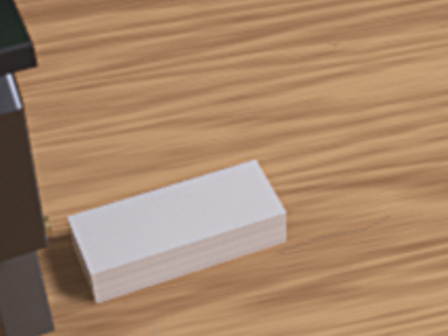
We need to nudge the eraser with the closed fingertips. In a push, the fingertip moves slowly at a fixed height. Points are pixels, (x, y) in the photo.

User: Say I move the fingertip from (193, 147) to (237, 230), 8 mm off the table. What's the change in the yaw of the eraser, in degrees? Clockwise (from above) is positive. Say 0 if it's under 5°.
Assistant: 50
